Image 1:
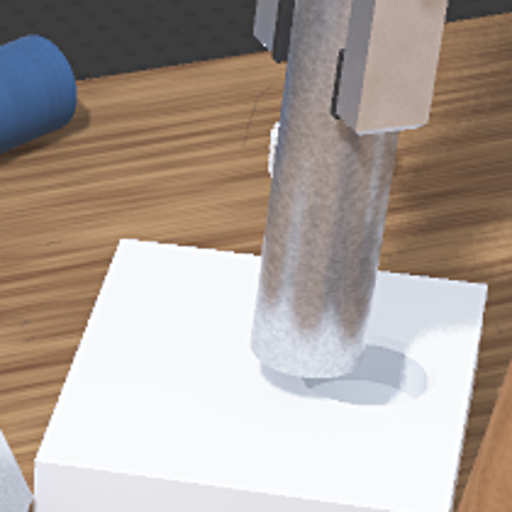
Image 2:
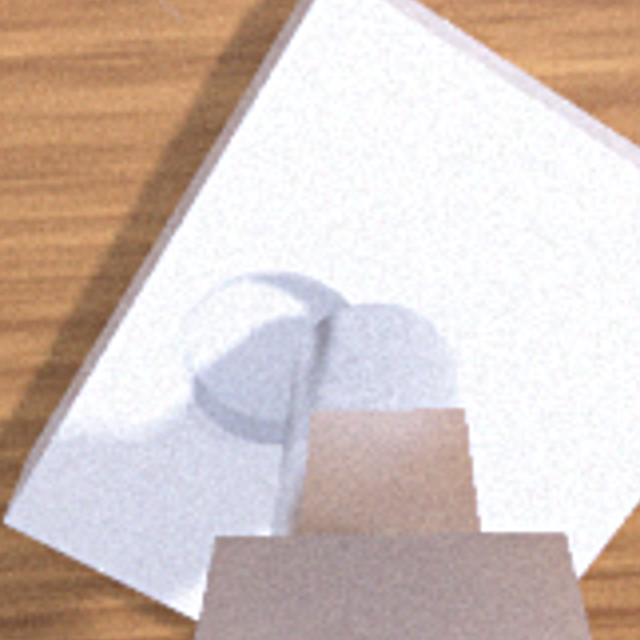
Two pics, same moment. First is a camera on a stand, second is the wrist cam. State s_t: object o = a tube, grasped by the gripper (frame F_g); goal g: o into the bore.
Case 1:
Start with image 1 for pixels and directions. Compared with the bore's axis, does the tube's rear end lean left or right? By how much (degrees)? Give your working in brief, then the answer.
Tip at (306, 348)
50 mm back along its center line: (337, 135)
If it were straight, that would be at (328, 135)
The difference has a component of 9.1 px right
At about 4.96 px/mm, that's 9.1 / 4.96 = 1.8 mm
Its rear end leans asin(1.8 / 50) = 2° that way, so its tip points left
Answer: Right, 2°
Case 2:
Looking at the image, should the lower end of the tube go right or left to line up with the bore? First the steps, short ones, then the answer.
Tip at (306, 348), bore at (364, 369)
Gap along the axis ≈ 8.3 mm
Pushed straight in, it lands at (303, 382)
Its miss has a component of 59.6 px left
Scale that way ≈ 4.7 px/mm
Offset = 59.6 / 4.7 = 12.7 mm
Answer: Right
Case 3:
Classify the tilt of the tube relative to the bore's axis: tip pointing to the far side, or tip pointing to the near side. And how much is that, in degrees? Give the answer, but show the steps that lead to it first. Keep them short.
If it were straight, the tube would be seen about 60° from end-on
It's seen about 61° from end-on
Its rear end leans 61 - 60 = 1° to the far side, so its tip points to the near side
Answer: Near side, 1°
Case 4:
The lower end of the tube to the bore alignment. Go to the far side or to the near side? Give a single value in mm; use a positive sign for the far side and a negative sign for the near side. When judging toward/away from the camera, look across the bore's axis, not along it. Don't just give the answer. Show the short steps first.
Image 1: tip at (306, 348), bore at (364, 369)
Image 2: tip at (375, 380), bore at (273, 366)
Let g be the gap along the axis, d the offset away from image 1's camera, and s the offset to the right in image 1
s ≈ -12.7 mm
In image 1 it looks 3.0 mm out along the axis: 0.87 g + 0.5 d + 0.01 s = 3.0
In image 2 it looks 0.9 mm out along the axis: 0.39 g + 0.84 d - 0.37 s = 0.9
Solving: g = 8.4 mm, d = -8.4 mm
Answer: 8.4
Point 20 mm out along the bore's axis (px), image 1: (374, 287)
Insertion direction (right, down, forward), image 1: [-0.01, 0.82, 0.57]
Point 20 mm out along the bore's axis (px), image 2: (269, 423)
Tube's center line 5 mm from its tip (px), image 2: (375, 393)
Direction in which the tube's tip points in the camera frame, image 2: [0.00, -0.42, 0.91]
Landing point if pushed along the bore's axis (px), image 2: (373, 358)
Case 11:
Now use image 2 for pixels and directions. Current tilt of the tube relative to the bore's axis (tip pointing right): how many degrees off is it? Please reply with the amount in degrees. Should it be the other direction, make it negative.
2
